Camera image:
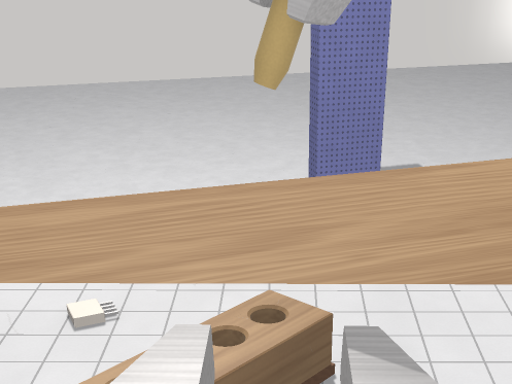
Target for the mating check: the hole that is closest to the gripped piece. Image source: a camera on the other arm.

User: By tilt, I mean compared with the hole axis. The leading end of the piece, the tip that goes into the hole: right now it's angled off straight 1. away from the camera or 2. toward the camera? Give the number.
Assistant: 2
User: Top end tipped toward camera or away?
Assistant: away
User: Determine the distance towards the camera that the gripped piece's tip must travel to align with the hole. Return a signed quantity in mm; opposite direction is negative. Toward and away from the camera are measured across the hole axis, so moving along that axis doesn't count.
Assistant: 1.9
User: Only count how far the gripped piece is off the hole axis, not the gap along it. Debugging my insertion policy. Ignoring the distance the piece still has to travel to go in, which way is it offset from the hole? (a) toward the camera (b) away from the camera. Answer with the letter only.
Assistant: b
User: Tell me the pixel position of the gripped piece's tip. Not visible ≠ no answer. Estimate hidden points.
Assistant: [264, 85]
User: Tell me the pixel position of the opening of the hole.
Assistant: [268, 313]
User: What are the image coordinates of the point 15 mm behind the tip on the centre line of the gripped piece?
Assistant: [280, 35]
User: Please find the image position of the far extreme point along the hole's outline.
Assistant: [267, 305]
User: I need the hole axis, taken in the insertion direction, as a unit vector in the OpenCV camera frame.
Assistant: [-0.01, 0.86, 0.52]
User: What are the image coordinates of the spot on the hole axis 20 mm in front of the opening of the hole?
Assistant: [267, 262]
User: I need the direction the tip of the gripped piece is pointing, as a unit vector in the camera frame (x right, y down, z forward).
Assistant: [-0.34, 0.85, 0.39]
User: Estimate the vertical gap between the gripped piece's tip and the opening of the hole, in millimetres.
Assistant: 78.2 mm
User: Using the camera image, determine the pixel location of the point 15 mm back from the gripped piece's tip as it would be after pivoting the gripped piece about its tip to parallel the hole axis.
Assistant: [263, 32]
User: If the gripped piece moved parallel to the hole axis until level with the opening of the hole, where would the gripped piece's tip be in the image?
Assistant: [268, 311]
